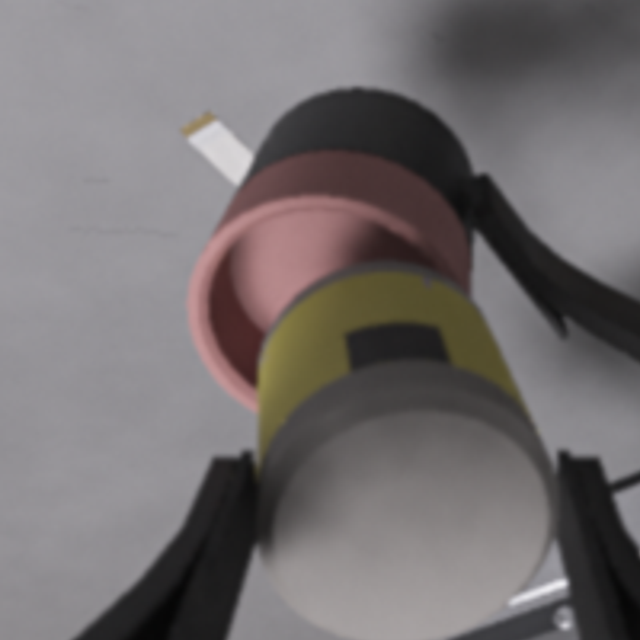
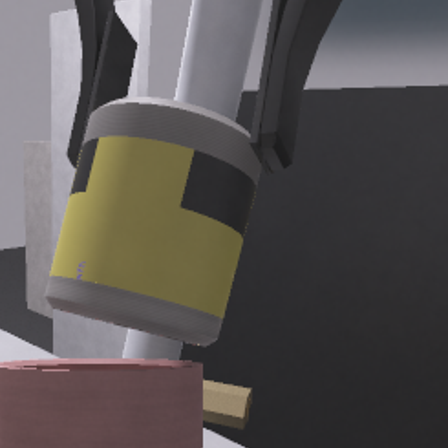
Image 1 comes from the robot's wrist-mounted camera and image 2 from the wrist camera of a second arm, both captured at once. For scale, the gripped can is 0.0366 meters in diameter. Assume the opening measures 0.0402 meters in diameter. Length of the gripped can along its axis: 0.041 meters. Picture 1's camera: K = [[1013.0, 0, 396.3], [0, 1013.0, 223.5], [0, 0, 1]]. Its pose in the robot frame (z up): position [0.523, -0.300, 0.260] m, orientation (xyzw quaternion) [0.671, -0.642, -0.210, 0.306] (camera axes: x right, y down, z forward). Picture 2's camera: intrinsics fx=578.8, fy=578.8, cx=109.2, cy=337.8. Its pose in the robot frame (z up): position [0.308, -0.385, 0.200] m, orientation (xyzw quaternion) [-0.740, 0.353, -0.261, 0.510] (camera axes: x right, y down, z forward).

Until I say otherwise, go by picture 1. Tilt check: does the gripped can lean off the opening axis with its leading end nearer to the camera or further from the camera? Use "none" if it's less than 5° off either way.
further
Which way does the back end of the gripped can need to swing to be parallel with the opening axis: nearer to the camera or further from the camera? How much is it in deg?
10° further
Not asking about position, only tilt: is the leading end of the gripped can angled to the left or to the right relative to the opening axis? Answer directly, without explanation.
left
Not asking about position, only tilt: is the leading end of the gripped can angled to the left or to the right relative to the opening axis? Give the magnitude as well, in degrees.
10° left
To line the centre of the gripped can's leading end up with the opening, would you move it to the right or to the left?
left
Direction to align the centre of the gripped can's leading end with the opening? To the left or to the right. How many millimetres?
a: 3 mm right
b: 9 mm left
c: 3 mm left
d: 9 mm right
b
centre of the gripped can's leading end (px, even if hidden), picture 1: (377, 365)
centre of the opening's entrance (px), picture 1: (327, 324)
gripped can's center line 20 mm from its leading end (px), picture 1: (392, 434)
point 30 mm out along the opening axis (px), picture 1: (292, 446)
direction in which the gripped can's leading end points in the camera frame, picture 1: [-0.12, -0.35, 0.93]
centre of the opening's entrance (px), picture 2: (96, 363)
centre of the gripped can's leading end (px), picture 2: (128, 327)
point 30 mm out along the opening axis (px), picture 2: (96, 225)
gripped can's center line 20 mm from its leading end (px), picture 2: (152, 233)
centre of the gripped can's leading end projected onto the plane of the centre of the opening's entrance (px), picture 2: (128, 365)
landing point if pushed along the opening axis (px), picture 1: (383, 336)
